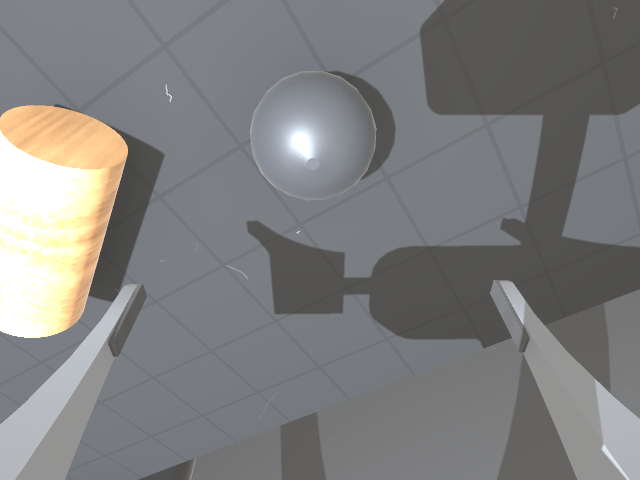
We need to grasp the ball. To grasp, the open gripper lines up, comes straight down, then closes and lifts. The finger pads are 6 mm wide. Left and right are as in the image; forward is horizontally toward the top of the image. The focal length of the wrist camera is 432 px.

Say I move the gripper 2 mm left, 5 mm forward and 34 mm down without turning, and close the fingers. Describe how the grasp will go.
The fingers miss it, and close on air.
